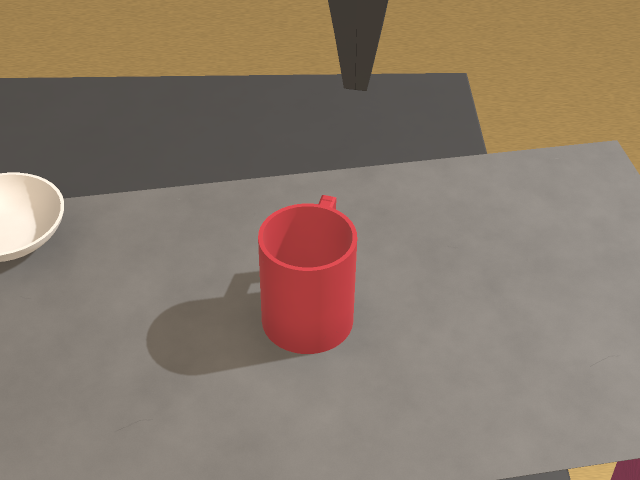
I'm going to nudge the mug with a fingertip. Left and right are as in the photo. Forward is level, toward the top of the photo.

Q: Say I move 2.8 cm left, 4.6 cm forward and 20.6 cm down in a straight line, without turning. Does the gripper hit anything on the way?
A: No
